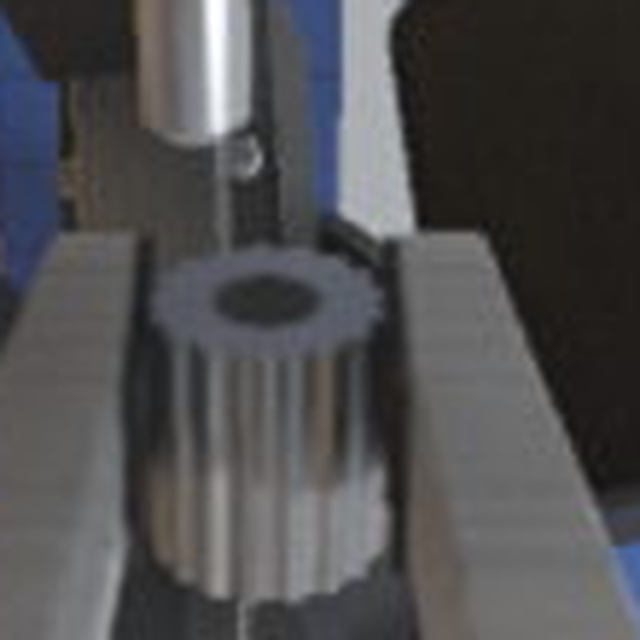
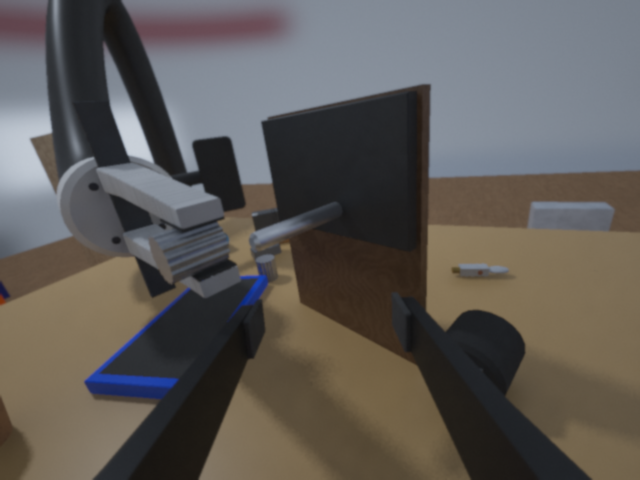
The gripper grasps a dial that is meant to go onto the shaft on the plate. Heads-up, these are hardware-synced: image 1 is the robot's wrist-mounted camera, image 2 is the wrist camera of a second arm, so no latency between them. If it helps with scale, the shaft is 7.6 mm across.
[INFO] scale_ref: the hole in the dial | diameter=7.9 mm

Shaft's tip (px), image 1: (195,133)
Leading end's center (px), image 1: (266,300)
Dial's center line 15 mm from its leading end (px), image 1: (267,483)
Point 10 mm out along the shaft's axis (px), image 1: (197,263)
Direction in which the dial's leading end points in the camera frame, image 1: [0.00, -0.90, -0.43]
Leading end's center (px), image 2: (217,239)
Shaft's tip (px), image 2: (252,243)
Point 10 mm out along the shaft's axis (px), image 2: (228,253)
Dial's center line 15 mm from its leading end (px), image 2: (175,254)
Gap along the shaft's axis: 10.8 mm
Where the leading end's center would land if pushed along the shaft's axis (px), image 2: (243,229)
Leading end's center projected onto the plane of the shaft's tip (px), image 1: (265,157)
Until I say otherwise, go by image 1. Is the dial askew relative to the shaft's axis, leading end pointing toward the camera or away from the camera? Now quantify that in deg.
Toward, 3 degrees
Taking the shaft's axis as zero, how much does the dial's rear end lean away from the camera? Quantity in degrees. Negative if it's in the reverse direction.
3
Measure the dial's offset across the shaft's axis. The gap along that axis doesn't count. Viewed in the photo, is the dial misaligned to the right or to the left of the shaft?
Right
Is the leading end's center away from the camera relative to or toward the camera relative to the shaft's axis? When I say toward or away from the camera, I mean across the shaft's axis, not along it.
Toward
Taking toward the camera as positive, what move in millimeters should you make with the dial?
-4.5 mm
